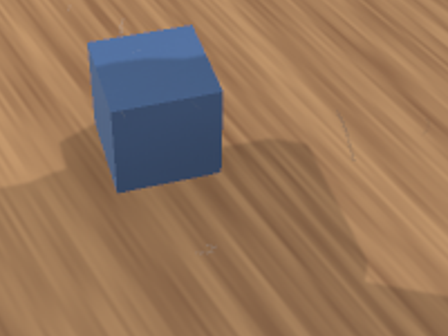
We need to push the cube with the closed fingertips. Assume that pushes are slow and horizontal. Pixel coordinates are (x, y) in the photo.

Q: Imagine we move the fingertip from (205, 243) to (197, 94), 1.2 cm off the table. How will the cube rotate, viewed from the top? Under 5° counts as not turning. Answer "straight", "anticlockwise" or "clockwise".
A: anticlockwise
